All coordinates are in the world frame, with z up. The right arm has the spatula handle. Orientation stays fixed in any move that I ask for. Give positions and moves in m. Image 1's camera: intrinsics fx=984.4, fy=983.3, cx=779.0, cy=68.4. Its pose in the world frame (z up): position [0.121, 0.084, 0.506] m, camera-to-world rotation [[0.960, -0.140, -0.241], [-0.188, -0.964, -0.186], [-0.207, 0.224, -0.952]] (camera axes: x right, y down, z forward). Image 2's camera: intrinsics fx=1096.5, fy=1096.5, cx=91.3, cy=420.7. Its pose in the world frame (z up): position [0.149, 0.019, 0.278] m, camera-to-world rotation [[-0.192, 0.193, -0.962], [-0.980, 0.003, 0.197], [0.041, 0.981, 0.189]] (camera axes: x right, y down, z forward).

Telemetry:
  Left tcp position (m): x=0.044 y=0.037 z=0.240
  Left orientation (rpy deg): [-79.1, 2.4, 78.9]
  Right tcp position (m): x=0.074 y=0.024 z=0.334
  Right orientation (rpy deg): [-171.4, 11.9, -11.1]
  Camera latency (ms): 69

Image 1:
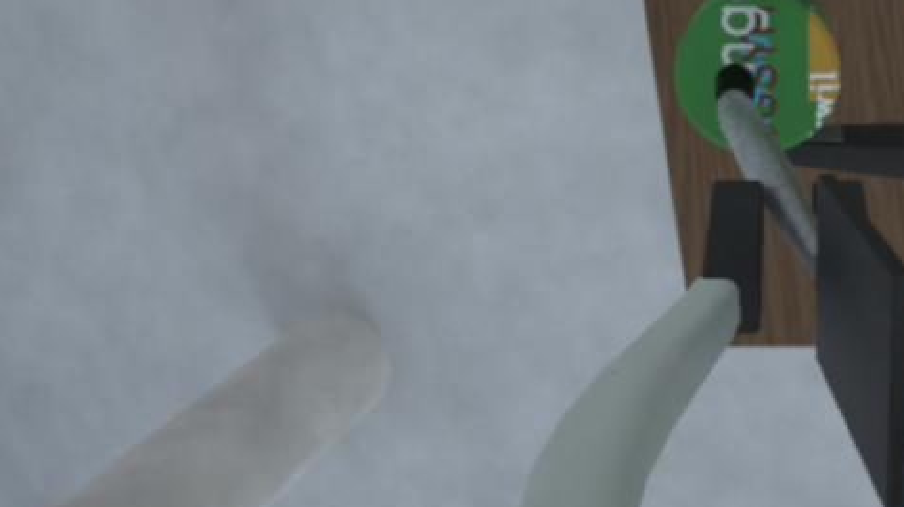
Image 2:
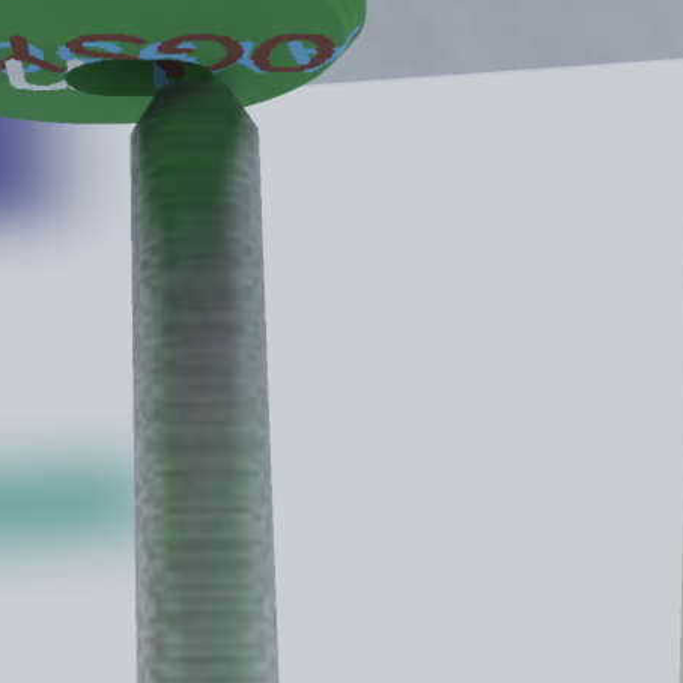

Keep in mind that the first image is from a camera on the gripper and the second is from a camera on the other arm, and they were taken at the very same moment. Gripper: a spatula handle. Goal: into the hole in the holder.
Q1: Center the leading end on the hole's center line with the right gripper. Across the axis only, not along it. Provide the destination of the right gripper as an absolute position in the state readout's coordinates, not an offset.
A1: x=0.076 y=0.029 z=0.334
